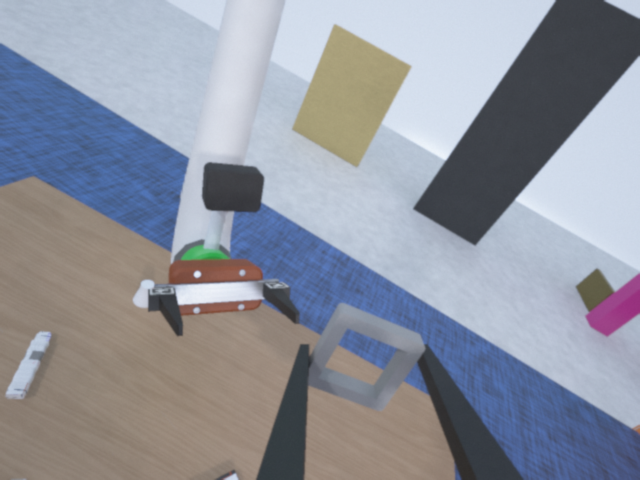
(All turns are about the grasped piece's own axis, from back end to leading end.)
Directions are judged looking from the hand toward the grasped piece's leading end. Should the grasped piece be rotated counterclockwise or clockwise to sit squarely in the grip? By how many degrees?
25° counterclockwise
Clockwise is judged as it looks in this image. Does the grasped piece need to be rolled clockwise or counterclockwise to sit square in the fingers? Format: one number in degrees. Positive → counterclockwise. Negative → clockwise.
25
